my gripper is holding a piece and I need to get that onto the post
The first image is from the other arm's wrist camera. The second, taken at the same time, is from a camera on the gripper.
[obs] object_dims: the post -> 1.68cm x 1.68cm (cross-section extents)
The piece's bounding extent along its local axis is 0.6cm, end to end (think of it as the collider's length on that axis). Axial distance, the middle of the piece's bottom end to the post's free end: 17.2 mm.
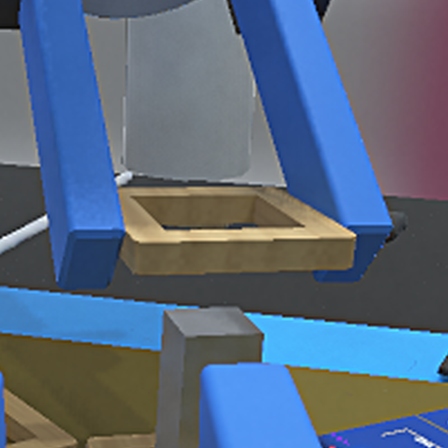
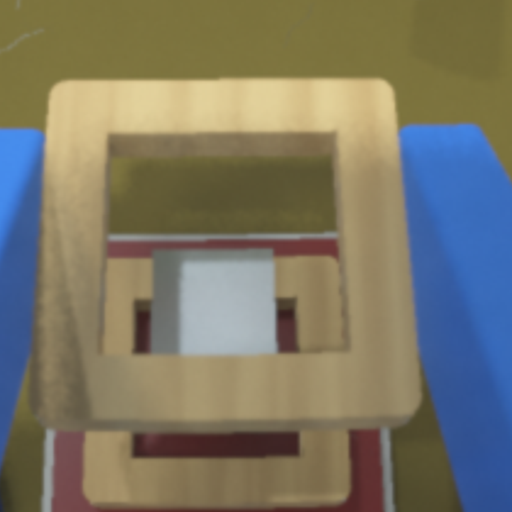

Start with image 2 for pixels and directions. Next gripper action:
It's lined up and straight, so slide it straight on.
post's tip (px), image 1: (212, 321)
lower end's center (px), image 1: (212, 241)
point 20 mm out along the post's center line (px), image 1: (219, 228)
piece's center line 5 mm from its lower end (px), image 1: (213, 217)
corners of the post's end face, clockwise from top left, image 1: (163, 309), (237, 306), (264, 333), (185, 336)
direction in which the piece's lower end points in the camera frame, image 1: [-0.03, 0.94, 0.33]
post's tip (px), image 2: (213, 306)
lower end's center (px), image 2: (223, 259)
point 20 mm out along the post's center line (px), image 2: (211, 250)
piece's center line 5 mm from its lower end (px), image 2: (223, 243)
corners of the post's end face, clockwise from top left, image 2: (152, 250), (273, 248), (276, 364), (150, 365)
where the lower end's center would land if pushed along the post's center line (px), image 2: (223, 305)
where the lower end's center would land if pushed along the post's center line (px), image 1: (206, 321)
